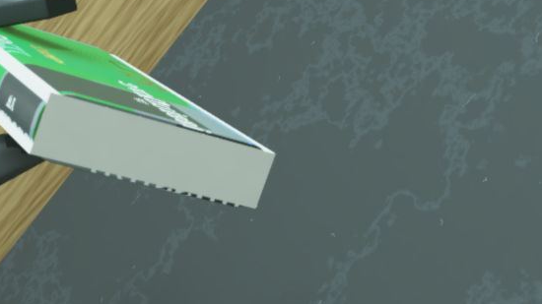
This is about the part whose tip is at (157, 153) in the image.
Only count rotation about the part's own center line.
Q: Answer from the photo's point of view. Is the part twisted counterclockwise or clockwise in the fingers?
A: clockwise

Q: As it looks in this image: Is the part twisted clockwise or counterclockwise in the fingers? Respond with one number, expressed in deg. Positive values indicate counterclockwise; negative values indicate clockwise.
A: -29

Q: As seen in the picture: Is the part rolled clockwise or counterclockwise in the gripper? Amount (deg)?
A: clockwise, 29 deg
